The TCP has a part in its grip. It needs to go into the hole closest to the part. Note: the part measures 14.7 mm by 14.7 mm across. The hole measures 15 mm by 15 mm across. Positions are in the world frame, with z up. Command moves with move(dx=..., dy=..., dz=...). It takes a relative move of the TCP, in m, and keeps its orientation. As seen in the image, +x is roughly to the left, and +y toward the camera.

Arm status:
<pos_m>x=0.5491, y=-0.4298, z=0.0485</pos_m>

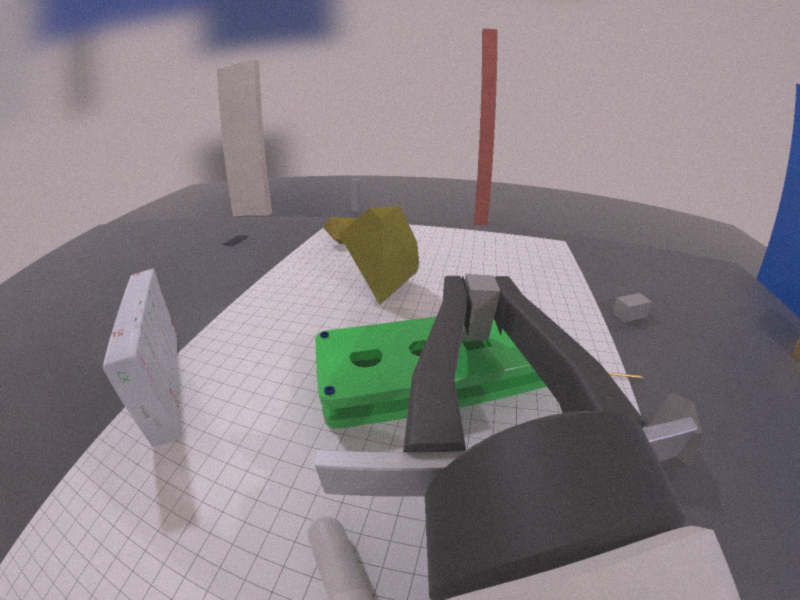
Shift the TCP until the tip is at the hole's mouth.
move(dx=-0.0020, dy=-0.0009, dz=-0.0064)

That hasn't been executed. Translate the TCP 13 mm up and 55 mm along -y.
move(dx=0.0000, dy=-0.0550, dz=0.0130)
